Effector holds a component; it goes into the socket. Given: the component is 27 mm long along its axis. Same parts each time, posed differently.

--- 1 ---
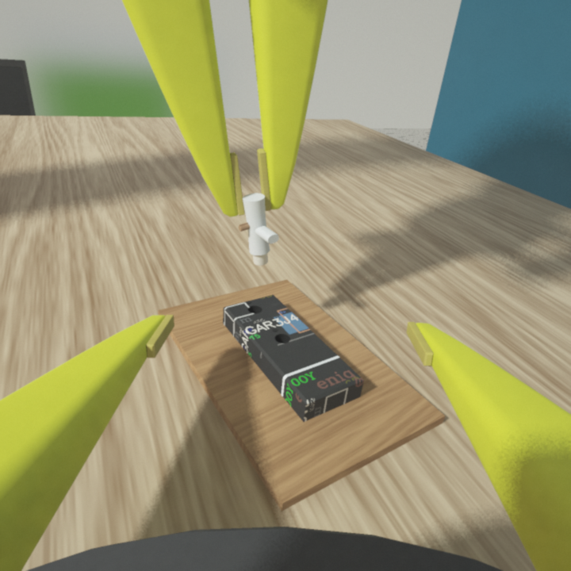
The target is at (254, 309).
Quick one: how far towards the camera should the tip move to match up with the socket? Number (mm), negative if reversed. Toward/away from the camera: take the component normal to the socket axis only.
-1.5

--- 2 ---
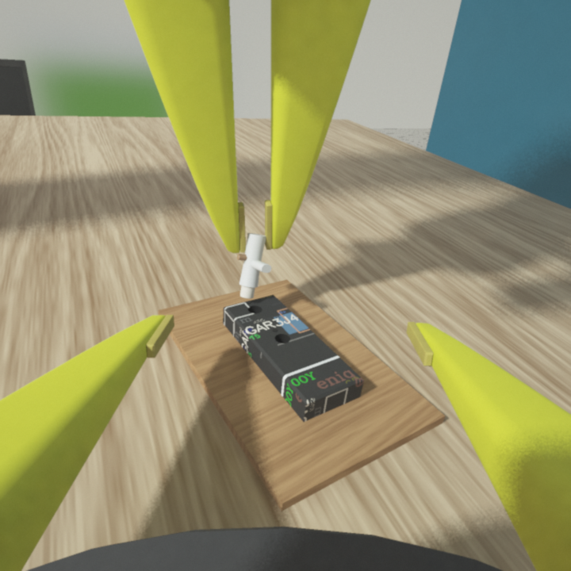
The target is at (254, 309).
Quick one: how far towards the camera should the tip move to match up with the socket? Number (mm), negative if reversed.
4.6

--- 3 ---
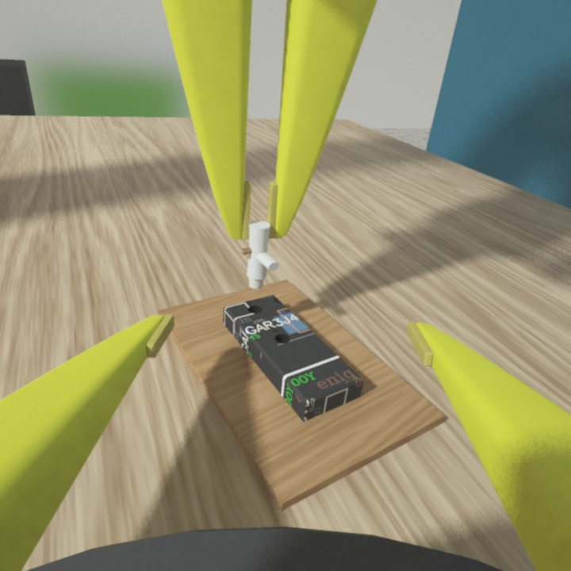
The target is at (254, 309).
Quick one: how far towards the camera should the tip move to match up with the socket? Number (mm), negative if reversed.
0.0

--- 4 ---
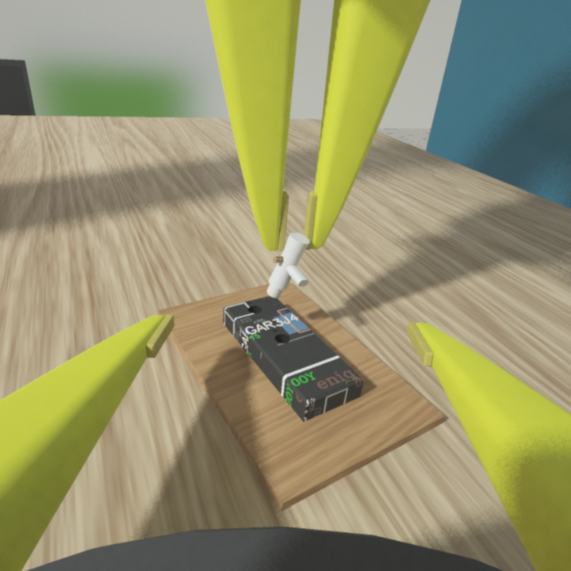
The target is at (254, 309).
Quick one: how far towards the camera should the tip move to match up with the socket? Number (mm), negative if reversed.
-4.6

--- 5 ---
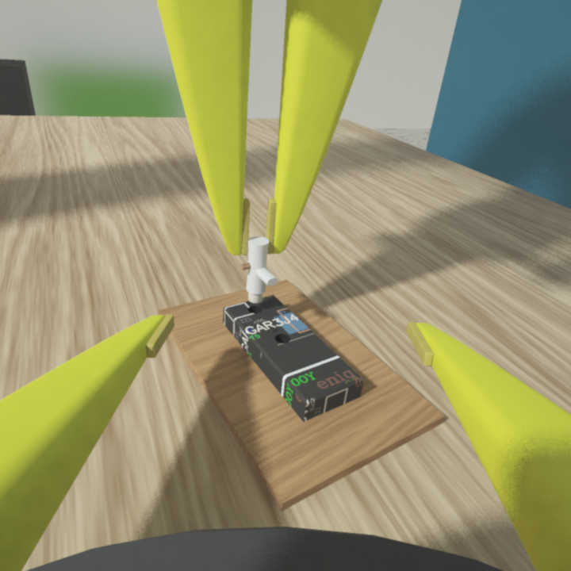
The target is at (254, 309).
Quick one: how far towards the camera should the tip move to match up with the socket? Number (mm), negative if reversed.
-0.1

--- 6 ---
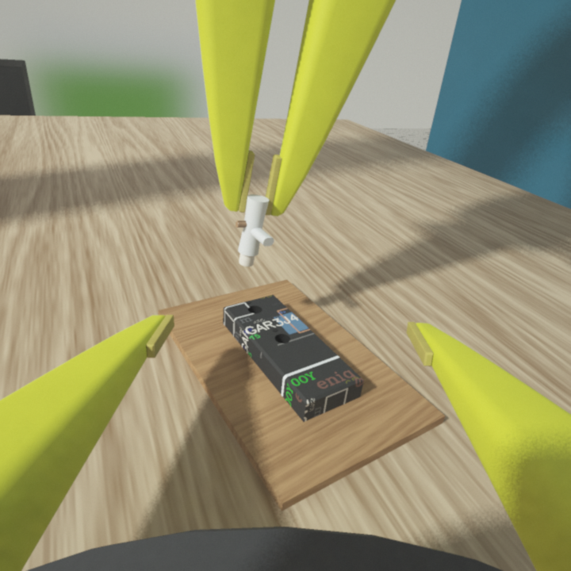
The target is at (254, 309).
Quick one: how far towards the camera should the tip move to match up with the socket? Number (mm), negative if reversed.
-1.4

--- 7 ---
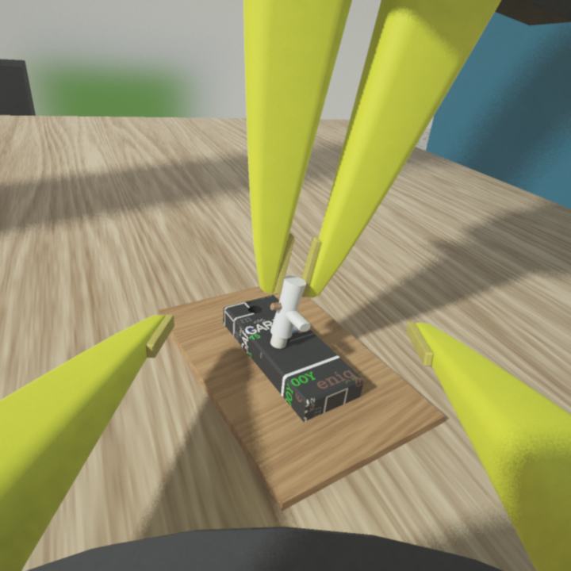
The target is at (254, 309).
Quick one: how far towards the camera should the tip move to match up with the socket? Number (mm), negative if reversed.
-23.5

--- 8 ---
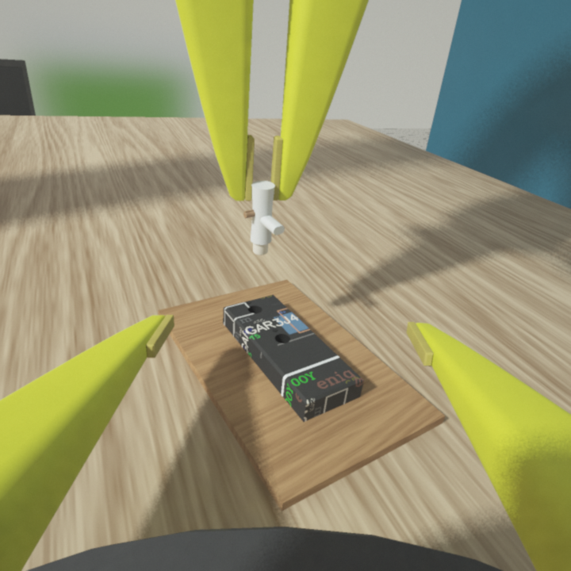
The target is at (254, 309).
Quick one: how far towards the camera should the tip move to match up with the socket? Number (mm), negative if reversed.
-3.1
